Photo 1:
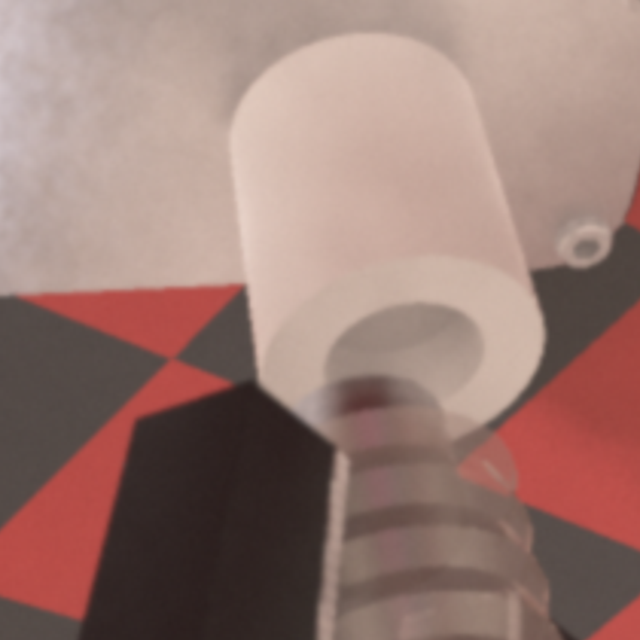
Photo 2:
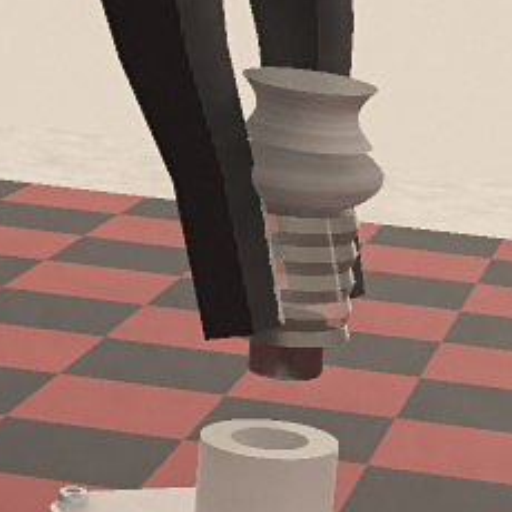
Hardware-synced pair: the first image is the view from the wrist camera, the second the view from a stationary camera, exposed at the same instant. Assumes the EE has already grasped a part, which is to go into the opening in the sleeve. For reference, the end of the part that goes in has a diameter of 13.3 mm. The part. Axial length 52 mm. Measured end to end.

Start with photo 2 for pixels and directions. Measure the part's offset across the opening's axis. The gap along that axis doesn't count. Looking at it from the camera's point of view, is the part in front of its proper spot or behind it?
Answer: behind
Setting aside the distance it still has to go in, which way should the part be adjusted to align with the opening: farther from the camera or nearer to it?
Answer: Nearer
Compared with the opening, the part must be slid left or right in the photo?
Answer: Left
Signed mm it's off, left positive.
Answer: -1.7 mm
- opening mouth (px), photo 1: [404, 360]
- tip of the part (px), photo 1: [359, 429]
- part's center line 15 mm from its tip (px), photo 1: [390, 599]
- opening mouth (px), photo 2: [269, 438]
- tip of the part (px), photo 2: [284, 371]
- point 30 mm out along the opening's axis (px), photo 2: [283, 271]
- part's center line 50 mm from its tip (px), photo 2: [308, 92]
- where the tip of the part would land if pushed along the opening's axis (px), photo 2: [279, 428]
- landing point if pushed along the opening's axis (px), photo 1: [340, 328]
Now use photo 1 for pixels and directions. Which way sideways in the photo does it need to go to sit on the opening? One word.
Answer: right
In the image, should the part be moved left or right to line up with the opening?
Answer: Right
